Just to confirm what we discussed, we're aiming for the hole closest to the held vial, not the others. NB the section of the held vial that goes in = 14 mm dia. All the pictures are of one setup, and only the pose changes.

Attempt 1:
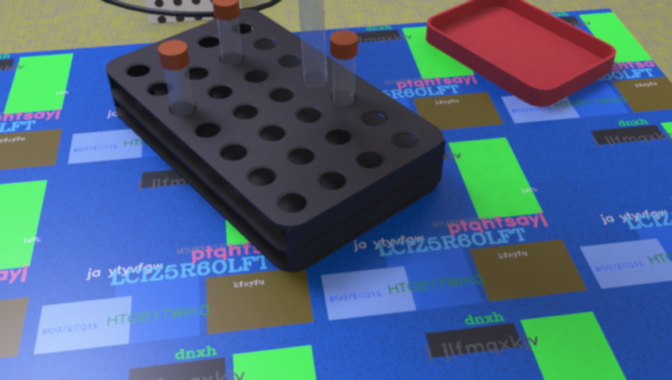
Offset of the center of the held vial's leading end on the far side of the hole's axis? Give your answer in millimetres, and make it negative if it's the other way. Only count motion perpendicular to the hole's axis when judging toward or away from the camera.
-3

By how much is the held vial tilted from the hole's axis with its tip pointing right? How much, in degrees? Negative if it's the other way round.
2

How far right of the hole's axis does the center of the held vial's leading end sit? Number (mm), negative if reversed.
5

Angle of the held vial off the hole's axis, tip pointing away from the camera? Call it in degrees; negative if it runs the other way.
1
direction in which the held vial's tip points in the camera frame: [0.03, 0.73, 0.68]

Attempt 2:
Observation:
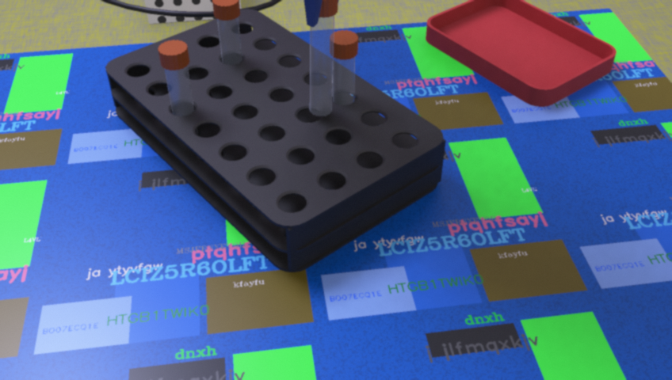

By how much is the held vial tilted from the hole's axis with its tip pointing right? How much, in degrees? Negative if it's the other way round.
-2

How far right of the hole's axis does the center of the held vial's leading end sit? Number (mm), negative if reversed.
7

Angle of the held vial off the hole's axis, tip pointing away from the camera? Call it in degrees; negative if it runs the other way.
-2
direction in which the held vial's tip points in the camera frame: [-0.03, 0.76, 0.65]

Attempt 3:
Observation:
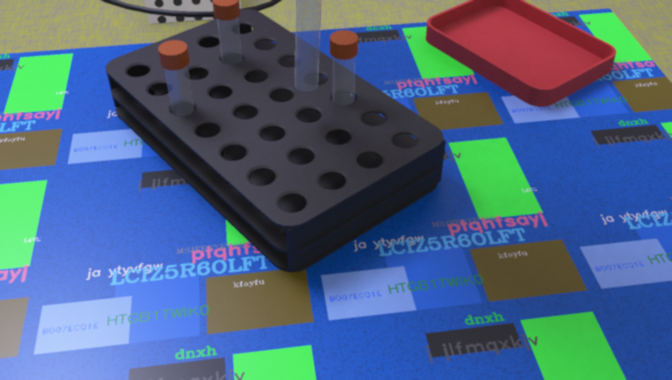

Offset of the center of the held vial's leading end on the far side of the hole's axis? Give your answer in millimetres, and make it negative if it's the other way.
-6

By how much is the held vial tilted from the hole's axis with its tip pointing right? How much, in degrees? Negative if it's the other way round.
-3

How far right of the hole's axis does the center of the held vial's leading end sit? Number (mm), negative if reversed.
-1

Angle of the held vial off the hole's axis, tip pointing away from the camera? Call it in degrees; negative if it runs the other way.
-2
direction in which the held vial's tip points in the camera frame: [-0.05, 0.77, 0.64]

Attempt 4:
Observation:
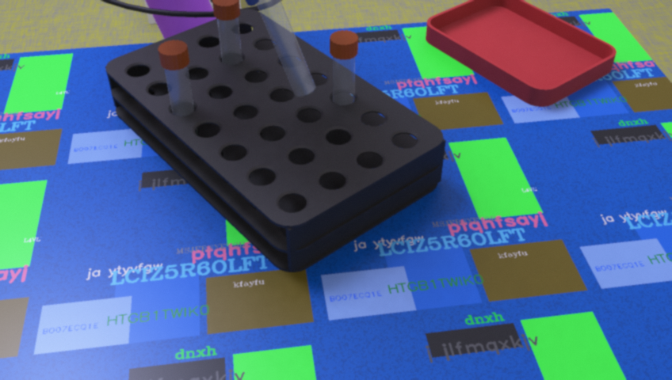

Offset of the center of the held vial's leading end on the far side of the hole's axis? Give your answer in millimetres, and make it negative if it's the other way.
6

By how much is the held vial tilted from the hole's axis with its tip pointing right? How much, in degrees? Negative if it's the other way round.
19

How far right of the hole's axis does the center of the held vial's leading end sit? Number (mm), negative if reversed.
-2

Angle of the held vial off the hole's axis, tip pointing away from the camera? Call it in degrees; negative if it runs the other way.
-11
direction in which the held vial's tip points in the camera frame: [0.34, 0.79, 0.51]

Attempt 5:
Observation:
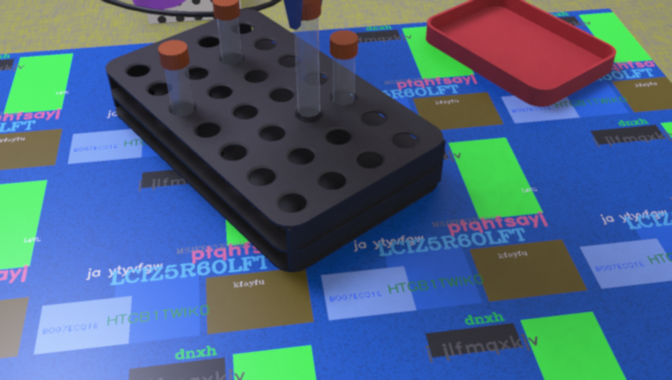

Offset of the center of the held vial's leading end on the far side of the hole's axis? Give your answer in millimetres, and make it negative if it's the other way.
0

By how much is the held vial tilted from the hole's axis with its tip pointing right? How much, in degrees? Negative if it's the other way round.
0

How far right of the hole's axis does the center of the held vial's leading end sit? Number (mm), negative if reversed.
0

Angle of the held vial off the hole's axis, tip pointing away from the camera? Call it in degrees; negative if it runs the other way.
0
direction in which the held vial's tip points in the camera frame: [0.00, 0.74, 0.67]

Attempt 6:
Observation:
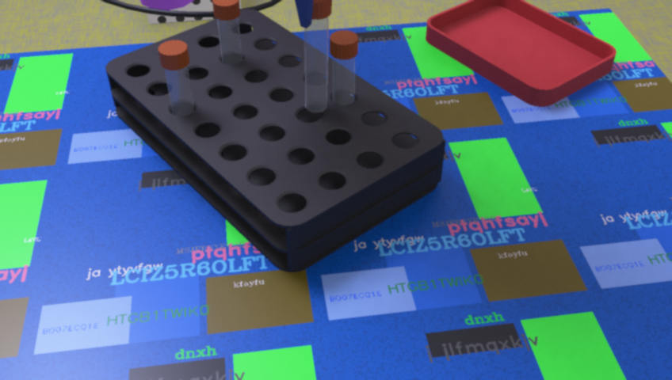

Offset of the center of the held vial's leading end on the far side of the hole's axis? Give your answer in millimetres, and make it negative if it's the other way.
7

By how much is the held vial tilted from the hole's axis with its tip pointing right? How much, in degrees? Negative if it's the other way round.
-1

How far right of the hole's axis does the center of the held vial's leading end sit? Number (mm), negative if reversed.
5

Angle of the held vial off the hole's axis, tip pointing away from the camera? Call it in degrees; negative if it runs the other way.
2
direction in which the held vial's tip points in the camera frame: [-0.02, 0.72, 0.70]

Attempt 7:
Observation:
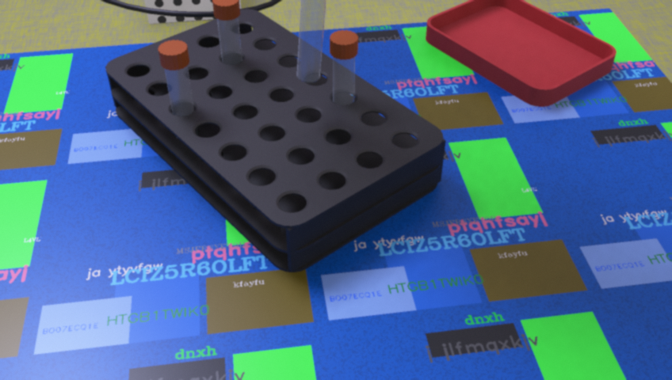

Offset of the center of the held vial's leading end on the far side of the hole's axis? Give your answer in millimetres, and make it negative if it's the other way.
-2

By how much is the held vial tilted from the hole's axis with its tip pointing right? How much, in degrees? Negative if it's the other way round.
-5

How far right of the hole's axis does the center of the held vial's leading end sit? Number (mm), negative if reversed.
0

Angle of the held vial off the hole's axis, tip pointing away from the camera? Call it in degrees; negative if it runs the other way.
-3
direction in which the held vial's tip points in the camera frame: [-0.08, 0.77, 0.63]

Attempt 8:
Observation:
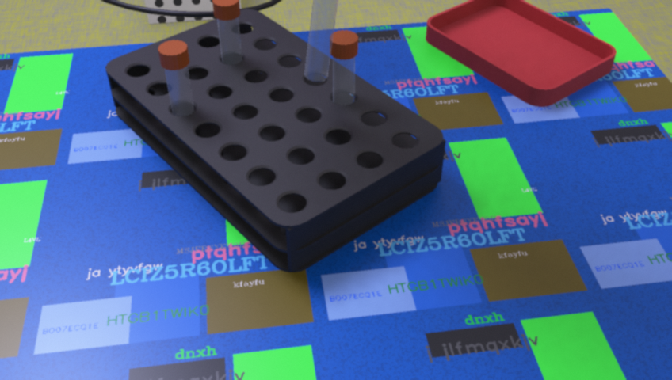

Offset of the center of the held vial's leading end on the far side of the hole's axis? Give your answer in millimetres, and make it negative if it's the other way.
-2

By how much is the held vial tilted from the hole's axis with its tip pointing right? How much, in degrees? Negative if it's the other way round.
-8

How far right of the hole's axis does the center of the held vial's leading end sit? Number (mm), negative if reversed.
5

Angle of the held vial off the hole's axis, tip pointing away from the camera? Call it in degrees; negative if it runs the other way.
-4
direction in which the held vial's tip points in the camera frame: [-0.13, 0.78, 0.61]
